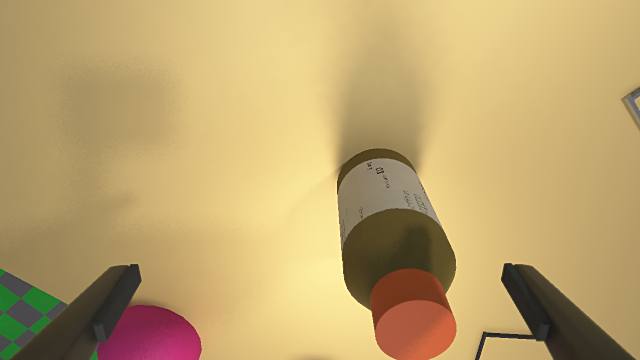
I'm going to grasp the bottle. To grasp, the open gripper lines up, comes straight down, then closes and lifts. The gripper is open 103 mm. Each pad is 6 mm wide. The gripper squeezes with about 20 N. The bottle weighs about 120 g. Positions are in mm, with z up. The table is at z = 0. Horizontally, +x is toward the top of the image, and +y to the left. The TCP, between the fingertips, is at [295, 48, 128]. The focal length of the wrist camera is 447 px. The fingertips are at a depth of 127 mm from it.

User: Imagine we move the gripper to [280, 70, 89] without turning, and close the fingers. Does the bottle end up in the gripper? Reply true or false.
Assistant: false
